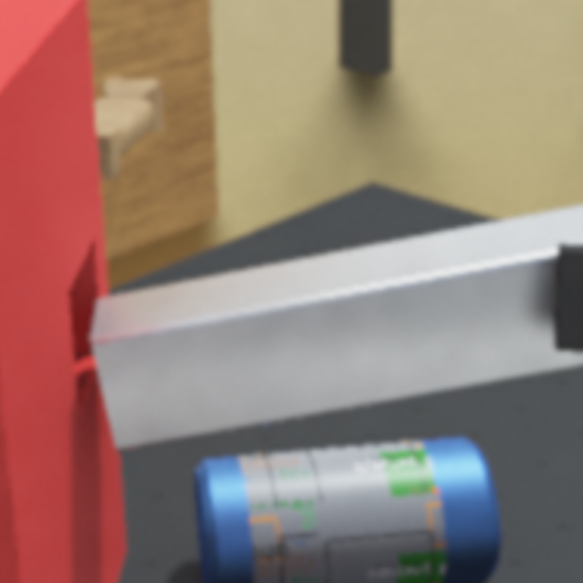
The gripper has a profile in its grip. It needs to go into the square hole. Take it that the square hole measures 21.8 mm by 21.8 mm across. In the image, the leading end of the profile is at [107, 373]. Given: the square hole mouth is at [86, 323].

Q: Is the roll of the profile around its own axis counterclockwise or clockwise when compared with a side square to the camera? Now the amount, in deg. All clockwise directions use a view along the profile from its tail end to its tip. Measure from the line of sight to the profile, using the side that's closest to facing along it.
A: 21.6° counterclockwise
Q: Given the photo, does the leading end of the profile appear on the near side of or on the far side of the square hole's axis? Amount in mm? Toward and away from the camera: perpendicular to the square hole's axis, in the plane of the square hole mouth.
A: Can't tell exactly from this view: somewhere between 5 mm to the near side and 6 mm to the far side. A closer look or another angle would help.
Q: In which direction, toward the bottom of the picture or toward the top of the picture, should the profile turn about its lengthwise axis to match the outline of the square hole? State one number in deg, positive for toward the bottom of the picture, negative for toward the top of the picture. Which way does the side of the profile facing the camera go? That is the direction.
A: 5.2
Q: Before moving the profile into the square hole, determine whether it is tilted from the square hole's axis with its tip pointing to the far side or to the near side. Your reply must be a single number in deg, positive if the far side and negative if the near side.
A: -3.3
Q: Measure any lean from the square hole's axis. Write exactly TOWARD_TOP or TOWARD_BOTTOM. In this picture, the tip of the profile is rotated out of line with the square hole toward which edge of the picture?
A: TOWARD_BOTTOM
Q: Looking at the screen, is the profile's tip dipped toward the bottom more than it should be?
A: Yes
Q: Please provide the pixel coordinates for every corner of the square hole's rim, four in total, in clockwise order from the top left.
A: [94, 236], [102, 351], [78, 415], [68, 291]
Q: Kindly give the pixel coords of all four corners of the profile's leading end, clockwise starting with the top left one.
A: [98, 296], [123, 403], [117, 455], [90, 339]
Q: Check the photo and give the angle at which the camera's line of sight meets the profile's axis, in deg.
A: 82.6
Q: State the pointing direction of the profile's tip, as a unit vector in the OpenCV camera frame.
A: [-0.98, 0.19, 0.08]
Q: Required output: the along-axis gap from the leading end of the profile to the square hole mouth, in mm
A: 3
